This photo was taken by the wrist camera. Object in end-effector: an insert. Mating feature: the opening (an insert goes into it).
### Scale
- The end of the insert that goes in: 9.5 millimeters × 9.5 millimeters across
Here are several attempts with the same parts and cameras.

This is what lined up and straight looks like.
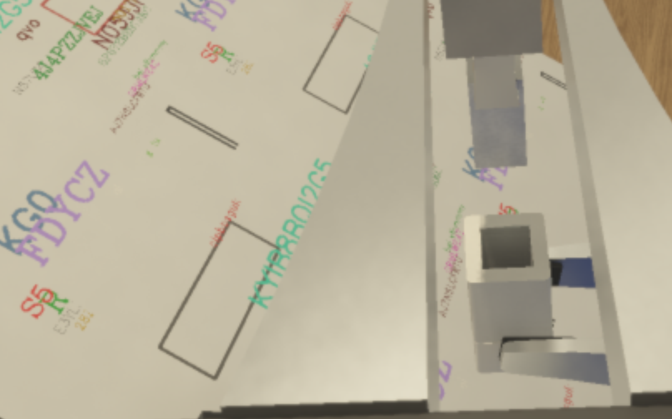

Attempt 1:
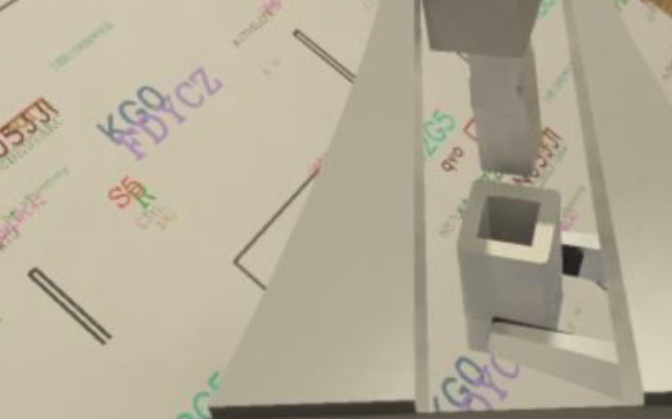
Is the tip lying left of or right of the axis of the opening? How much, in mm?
Right, 1.3 mm
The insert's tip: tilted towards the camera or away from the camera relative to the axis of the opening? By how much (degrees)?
Towards, 3°
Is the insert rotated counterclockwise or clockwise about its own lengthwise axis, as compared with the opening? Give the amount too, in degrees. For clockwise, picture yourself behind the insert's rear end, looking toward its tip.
Clockwise, 1°
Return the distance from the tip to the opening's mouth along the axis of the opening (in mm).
6.8 mm

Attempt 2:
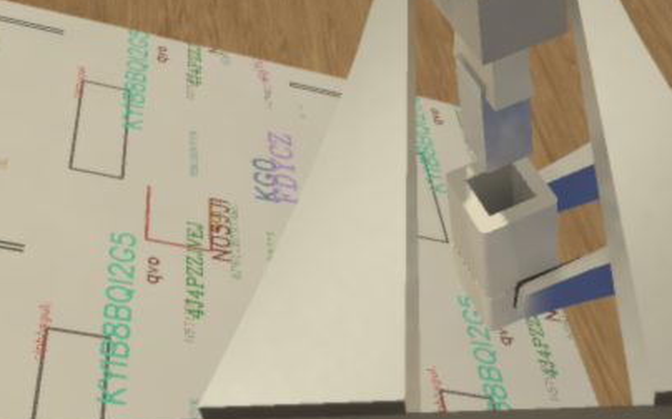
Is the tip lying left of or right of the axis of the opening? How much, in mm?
0.0 mm
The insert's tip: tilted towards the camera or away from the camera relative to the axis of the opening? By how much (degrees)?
0°
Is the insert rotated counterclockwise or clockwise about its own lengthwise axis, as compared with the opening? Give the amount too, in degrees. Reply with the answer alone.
0°
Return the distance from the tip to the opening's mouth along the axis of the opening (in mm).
11.4 mm

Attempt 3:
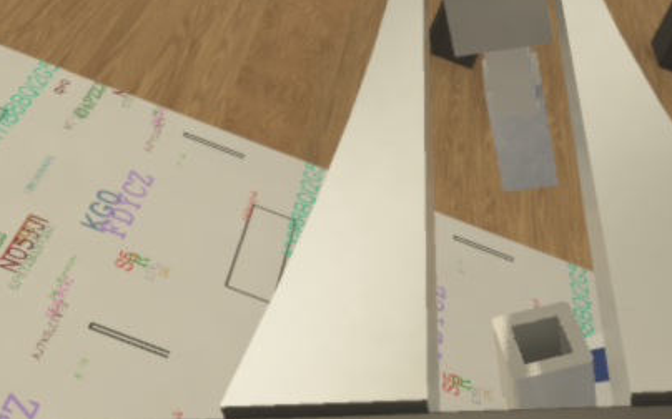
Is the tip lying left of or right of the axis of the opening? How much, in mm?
Right, 0.9 mm
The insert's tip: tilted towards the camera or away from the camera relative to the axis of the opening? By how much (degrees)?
Away, 1°
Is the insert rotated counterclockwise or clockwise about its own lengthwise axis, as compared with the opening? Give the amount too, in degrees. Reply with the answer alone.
Clockwise, 13°
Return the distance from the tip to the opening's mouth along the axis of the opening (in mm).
45.8 mm
